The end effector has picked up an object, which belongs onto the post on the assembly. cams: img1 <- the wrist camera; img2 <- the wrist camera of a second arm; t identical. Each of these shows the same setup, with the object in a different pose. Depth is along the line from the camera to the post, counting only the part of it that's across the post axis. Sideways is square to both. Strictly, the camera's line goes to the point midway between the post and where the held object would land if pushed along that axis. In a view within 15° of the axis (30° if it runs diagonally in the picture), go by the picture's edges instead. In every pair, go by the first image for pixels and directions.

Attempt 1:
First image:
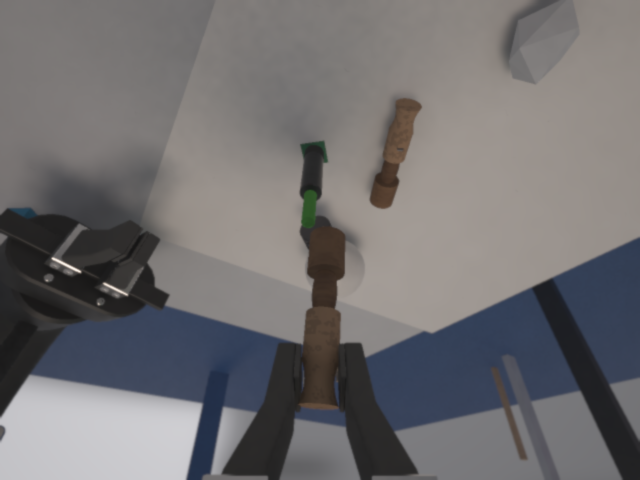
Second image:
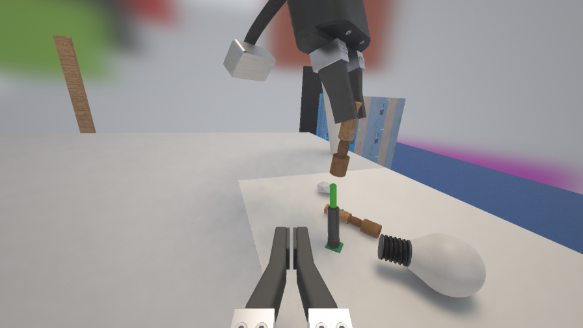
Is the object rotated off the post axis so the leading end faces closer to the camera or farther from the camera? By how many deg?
Closer, 14°

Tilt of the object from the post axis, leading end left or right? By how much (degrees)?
Right, 1°

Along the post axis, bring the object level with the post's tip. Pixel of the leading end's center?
(328,225)

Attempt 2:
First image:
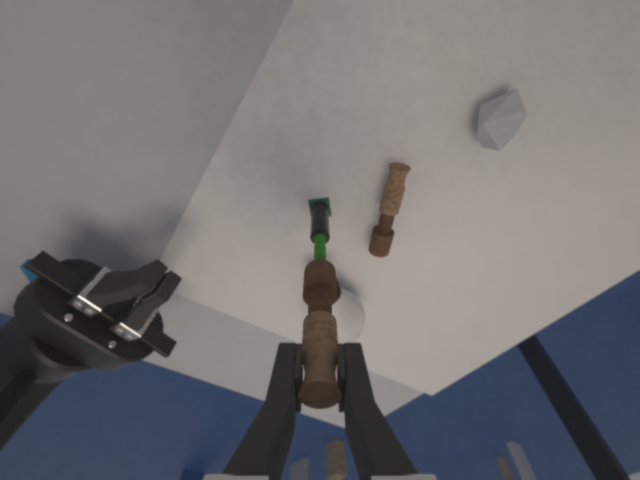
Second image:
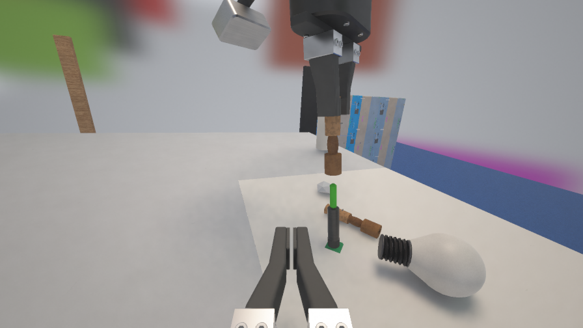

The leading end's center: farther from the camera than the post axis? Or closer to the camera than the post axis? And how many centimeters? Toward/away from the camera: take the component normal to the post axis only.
0.00 cm

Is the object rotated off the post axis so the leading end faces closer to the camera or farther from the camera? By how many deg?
0°

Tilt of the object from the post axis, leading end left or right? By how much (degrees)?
0°

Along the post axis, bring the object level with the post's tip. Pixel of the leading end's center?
(319,260)

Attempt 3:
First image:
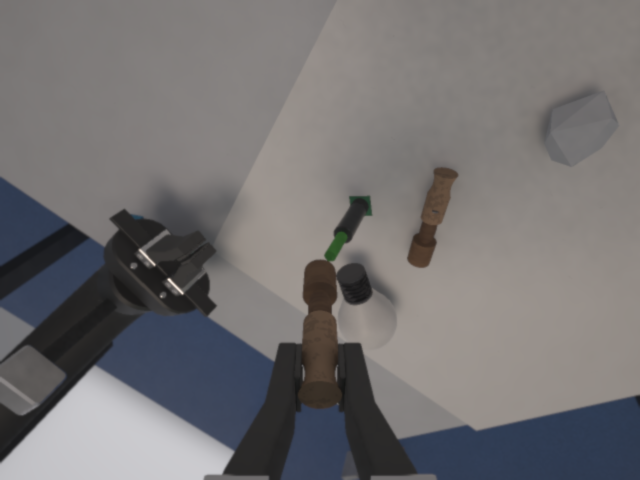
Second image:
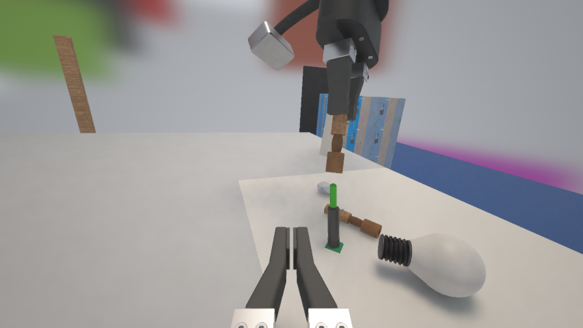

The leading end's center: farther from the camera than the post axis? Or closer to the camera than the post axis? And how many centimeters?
Farther, 0.17 cm

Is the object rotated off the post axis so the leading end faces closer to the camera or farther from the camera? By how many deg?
Farther, 10°

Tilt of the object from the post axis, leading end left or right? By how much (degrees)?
Left, 17°

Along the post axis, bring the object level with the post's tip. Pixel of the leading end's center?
(327,259)
